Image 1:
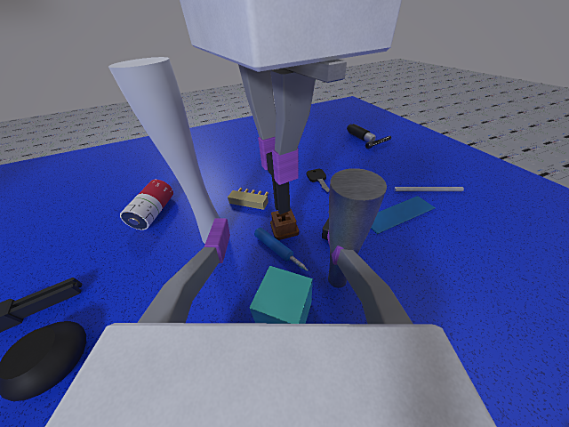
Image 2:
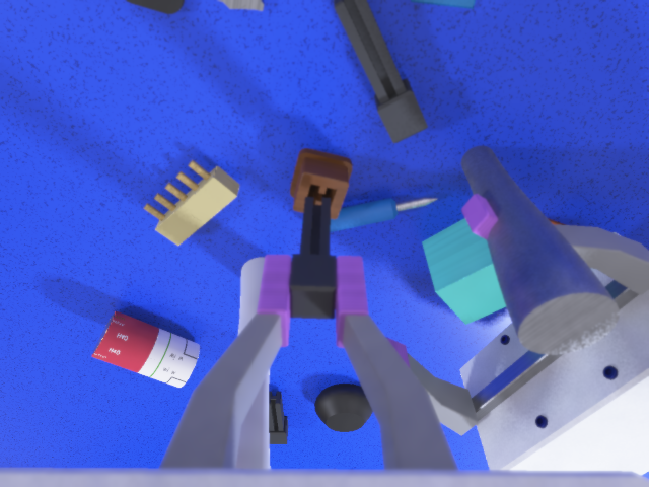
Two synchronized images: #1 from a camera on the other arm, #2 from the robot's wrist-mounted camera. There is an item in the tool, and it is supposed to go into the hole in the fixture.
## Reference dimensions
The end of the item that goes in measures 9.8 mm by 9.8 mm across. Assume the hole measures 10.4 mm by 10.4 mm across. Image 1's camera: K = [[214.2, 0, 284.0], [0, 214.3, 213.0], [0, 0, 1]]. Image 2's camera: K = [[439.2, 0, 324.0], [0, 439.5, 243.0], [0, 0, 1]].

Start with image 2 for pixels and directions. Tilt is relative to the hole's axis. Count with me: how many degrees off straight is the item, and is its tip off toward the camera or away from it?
2 degrees, away from the camera.
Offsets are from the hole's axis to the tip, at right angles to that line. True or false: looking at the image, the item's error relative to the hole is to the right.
False
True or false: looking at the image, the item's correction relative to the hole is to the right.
True
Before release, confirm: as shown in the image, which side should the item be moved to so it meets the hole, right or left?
Right
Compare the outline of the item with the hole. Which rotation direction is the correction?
Clockwise
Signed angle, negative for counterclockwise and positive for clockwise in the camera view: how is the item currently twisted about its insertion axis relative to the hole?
-13°
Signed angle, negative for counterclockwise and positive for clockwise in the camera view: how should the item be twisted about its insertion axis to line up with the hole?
13°
